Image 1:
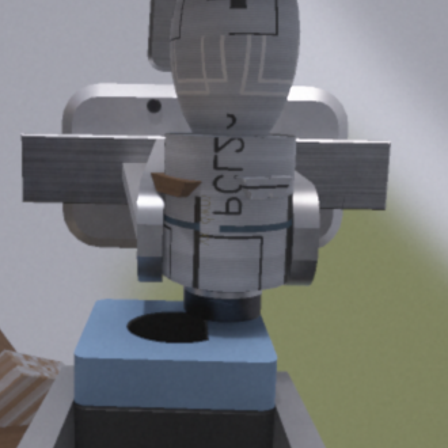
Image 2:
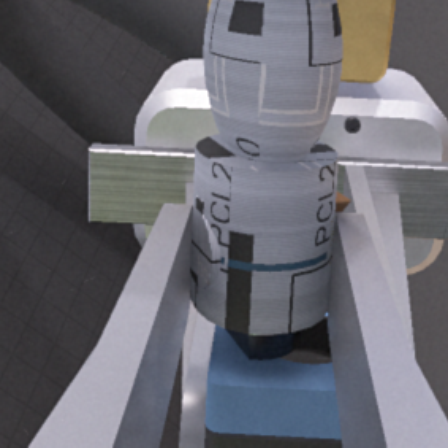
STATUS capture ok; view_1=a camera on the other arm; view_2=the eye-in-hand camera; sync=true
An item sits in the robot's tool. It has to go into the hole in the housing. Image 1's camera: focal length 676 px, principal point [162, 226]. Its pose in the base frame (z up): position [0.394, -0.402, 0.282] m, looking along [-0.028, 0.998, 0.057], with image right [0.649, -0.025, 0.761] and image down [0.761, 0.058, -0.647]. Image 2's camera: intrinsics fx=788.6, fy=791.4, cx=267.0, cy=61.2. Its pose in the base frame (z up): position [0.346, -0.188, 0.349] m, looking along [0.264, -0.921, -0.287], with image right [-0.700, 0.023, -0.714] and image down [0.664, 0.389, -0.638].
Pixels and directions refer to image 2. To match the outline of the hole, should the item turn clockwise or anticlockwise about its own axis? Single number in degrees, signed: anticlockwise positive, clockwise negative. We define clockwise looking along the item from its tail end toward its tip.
-25.6
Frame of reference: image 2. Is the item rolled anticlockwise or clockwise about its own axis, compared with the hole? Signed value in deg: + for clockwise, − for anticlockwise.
-25.6
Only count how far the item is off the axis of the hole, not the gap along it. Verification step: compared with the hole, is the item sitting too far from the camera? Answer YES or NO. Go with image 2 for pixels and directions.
NO
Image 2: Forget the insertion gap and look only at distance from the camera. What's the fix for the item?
Move it away from the camera.
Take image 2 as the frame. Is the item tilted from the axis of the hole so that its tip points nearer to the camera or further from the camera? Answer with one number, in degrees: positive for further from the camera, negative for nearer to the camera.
0.0
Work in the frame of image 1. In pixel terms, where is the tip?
[223, 310]
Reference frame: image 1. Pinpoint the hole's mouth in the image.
[175, 326]
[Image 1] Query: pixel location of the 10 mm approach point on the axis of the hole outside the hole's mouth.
[177, 268]
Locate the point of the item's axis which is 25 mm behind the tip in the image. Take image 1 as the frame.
[228, 165]
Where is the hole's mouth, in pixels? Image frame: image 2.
[307, 336]
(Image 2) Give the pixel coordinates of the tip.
[257, 337]
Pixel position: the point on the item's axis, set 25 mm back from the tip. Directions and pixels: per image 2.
[265, 182]
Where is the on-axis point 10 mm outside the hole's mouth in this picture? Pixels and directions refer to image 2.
[311, 278]
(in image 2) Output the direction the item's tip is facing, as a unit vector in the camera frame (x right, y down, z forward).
[-0.05, 0.99, 0.16]
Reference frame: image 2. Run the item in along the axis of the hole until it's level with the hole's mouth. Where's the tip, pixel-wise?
[256, 347]
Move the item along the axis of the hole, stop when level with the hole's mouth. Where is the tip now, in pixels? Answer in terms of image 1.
[222, 319]
